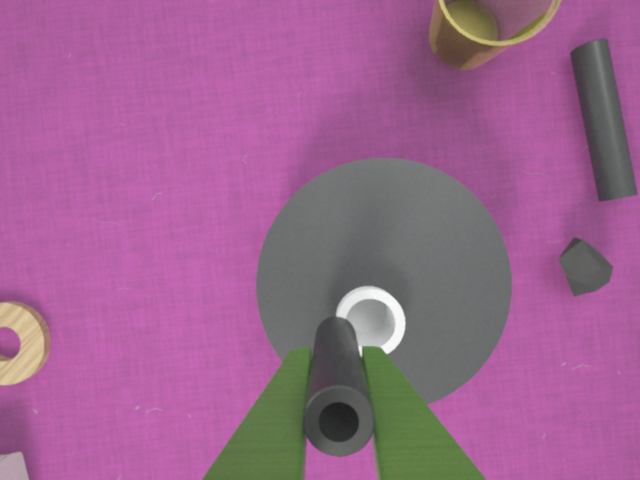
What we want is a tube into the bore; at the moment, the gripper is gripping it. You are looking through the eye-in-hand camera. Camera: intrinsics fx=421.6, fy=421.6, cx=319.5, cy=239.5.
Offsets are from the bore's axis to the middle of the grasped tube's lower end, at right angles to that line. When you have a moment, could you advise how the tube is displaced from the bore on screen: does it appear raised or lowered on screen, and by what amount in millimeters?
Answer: Lowered, 4.4 mm
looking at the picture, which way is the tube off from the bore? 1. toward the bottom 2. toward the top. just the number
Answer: 1
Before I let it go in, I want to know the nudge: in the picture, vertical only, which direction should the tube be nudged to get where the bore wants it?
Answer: Up
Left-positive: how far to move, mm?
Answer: -13.4 mm
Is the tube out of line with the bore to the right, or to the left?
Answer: left
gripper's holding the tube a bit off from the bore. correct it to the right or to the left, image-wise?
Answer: to the right
